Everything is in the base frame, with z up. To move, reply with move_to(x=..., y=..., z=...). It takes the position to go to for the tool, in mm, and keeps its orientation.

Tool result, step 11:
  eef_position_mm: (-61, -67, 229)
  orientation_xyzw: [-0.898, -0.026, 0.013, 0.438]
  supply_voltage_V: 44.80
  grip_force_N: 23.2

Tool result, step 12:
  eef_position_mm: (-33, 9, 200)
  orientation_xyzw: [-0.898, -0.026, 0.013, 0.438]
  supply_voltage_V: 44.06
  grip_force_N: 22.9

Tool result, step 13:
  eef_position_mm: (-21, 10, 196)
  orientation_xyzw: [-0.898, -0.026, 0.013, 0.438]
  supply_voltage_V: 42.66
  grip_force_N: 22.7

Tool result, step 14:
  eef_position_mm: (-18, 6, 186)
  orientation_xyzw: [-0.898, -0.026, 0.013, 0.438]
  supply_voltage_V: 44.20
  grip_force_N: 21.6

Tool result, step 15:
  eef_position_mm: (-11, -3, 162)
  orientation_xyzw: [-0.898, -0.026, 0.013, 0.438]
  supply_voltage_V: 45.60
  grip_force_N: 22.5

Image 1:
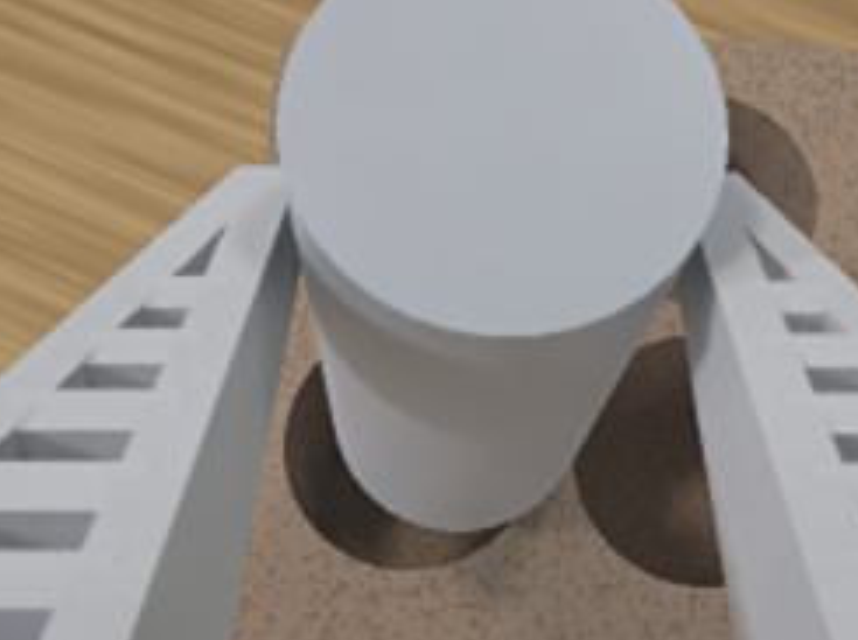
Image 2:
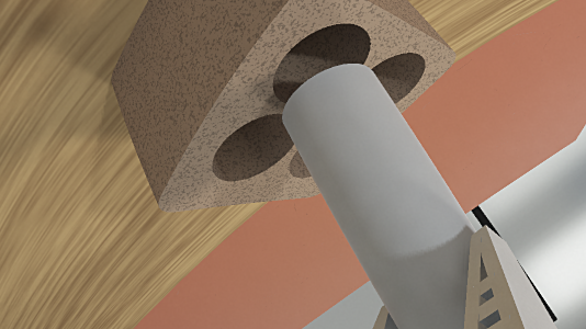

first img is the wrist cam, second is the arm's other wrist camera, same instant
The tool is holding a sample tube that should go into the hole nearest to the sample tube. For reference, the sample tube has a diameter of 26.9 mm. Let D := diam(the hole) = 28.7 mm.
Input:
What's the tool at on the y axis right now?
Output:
-3 mm
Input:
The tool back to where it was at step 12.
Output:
move_to(x=-33, y=9, z=200)
